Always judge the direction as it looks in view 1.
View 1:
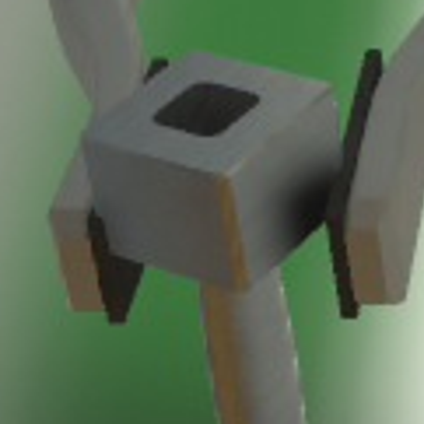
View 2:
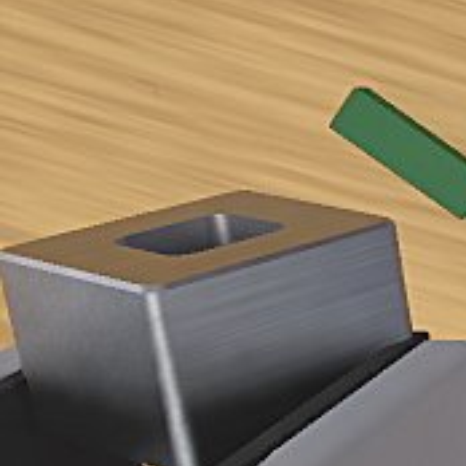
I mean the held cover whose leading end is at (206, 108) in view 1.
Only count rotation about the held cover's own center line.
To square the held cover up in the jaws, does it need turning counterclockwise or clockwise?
counterclockwise
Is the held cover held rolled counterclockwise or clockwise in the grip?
clockwise
